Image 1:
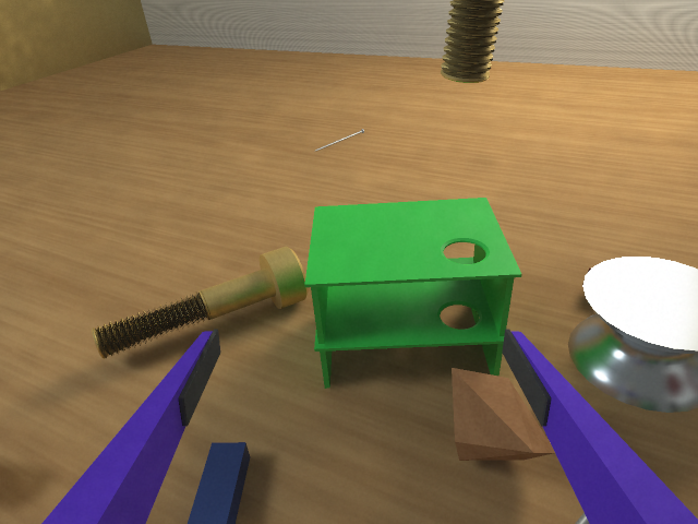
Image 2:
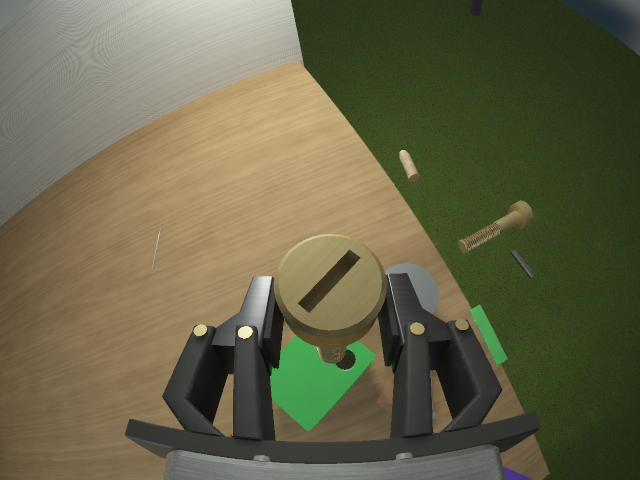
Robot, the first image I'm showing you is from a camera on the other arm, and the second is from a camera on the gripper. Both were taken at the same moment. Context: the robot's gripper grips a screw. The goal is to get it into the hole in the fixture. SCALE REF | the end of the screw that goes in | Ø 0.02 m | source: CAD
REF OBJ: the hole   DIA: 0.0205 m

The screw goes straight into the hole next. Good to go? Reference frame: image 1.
Not yet. Swing the screw's upper end 6 degrees left, pivoting on its lower end. Shift the screw 6 mm right and 2 mm towards the camera. Then slide it straight in.
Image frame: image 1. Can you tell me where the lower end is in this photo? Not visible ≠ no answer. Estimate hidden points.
[464, 75]
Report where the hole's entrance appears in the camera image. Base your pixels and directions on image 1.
[464, 250]
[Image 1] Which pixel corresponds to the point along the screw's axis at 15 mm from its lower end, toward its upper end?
[471, 35]
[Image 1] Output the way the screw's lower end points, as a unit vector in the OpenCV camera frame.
[-0.04, 0.80, 0.60]
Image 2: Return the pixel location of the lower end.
[331, 350]
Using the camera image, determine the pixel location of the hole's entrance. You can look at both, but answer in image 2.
[345, 359]
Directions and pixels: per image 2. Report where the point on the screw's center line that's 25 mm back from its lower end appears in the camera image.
[331, 343]
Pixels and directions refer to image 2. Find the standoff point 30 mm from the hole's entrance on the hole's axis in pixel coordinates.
[343, 355]
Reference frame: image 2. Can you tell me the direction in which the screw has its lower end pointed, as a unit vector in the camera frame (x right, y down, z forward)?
[0.04, 0.51, 0.86]
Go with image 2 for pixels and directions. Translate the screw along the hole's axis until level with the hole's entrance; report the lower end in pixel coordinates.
[339, 361]
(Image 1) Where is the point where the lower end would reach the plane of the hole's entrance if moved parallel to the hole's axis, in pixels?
[453, 248]
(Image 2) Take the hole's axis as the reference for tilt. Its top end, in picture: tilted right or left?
right
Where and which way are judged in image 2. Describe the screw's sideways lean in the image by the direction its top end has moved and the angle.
Right, 5°
